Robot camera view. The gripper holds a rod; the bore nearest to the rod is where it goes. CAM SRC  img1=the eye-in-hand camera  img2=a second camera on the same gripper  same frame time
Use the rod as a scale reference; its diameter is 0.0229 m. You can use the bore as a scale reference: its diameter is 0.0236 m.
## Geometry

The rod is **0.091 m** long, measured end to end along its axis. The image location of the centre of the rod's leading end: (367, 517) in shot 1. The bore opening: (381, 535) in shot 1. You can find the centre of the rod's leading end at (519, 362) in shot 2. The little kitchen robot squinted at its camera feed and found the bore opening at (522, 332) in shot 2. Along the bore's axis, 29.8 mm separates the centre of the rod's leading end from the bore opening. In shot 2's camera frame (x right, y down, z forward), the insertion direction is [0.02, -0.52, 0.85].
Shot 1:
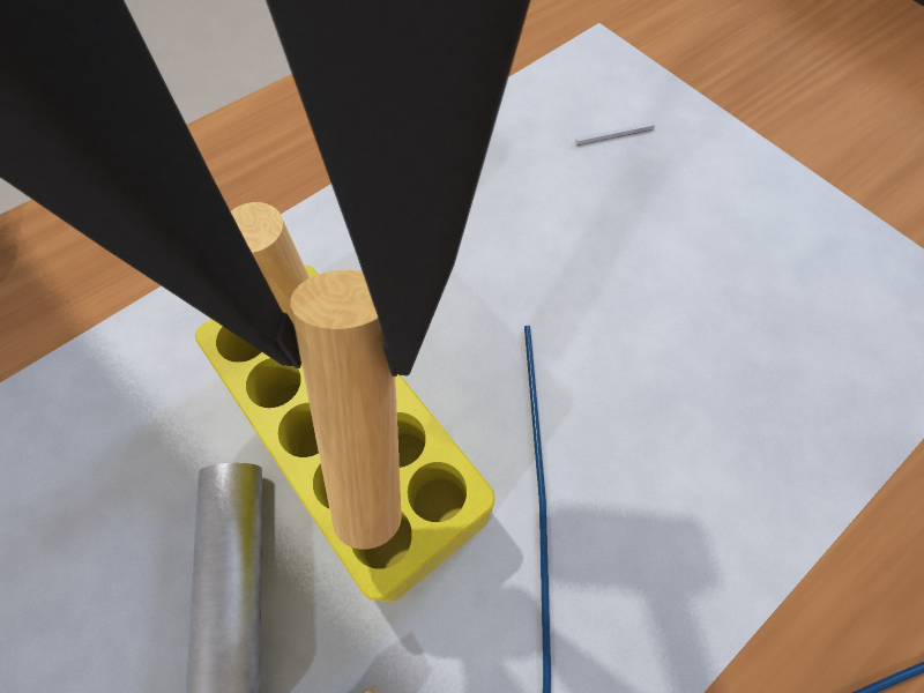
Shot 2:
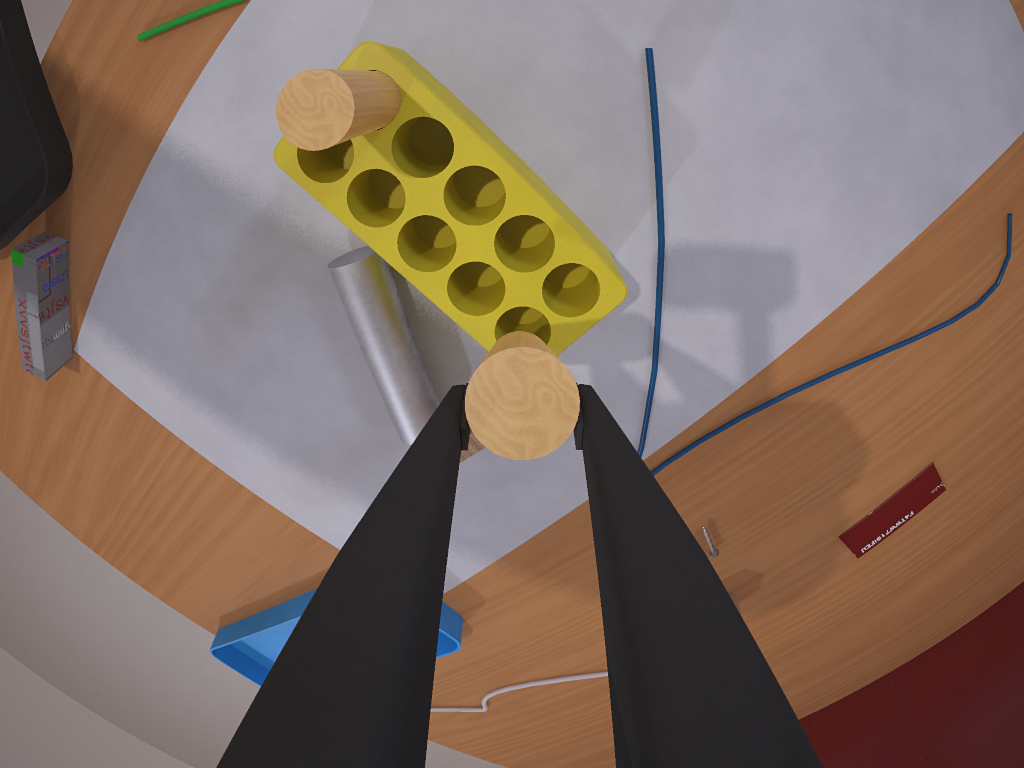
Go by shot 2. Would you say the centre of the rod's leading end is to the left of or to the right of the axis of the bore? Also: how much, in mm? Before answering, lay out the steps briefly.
Tip at (519, 362), bore at (522, 332)
Gap along the axis ≈ 29.8 mm
Pushed straight in, it lands at (520, 327)
Its miss has a component of 2.8 px to the left
Scale that way ≈ 2.41 px/mm
Offset = 2.8 / 2.41 = 1.2 mm
So: left, 1.2 mm
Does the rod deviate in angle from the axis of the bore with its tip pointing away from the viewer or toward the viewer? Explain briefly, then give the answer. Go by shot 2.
If it were straight, the rod would be seen about 29° from end-on
It's seen about 5° from end-on
Its back end leans 29 - 5 = 24° toward the viewer, so its tip points away from the viewer
So: away
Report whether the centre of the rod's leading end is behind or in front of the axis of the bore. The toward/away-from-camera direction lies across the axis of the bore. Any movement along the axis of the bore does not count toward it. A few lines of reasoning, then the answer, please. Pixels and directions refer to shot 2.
Tip at (519, 362), bore at (522, 332)
Gap along the axis ≈ 29.8 mm
Pushed straight in, it lands at (520, 327)
Its miss has a component of 5.2 px toward the viewer
Scale that way ≈ 2.17 px/mm
Offset = 5.2 / 2.17 = 2.4 mm
So: in front
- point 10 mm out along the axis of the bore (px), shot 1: (377, 532)
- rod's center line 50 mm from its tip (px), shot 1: (355, 418)
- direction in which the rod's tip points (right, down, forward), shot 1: [-0.05, 0.76, 0.65]
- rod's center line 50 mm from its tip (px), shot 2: (520, 379)
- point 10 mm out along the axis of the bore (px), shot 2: (522, 343)
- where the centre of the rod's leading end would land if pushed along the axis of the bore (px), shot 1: (379, 529)
